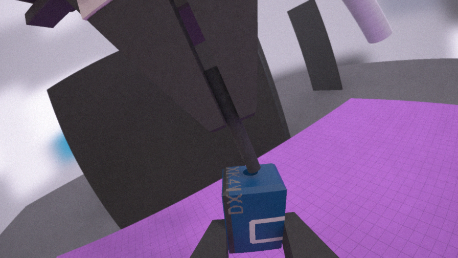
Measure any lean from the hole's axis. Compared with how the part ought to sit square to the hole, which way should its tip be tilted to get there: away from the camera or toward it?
Toward it

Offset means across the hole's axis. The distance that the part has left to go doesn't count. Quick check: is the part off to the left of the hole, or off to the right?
It's off to the right.

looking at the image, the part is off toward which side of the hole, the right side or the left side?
the right side

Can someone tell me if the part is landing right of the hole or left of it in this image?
It's landing right of it.

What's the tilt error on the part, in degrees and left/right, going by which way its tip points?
18.4° right

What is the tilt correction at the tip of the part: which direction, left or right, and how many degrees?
Left, 18.4°

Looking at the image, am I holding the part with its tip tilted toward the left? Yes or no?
No

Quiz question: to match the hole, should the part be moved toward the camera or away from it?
Away from it

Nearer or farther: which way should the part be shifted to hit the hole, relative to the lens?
Farther

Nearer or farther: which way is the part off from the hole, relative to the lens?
Nearer
